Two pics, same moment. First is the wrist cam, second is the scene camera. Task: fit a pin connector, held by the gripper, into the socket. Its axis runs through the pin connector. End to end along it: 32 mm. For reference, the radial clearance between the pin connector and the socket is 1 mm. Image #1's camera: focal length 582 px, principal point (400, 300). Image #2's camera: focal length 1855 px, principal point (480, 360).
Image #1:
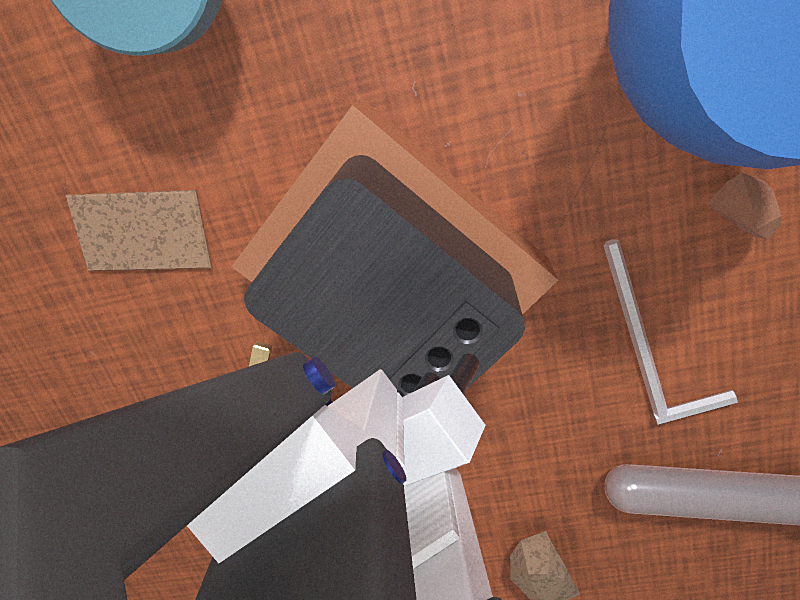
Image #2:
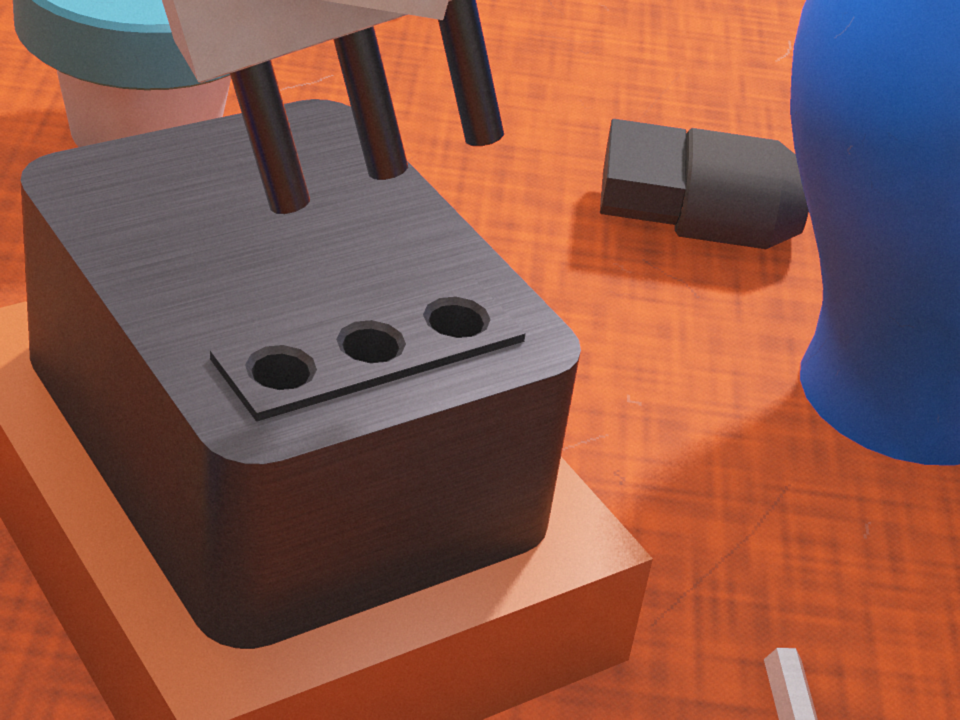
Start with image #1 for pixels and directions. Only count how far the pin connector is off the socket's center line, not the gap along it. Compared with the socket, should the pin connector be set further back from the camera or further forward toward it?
Further back
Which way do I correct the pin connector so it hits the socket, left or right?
right
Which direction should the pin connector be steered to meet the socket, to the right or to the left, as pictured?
It should be steered to the right.
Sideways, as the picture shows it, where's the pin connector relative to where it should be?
Too far left
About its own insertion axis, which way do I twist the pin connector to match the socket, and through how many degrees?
Counterclockwise, through 12 degrees.
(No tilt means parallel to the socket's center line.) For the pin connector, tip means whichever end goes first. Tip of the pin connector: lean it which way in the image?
Left
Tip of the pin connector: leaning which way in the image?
Right
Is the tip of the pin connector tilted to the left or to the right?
The tip is tilted to the right.
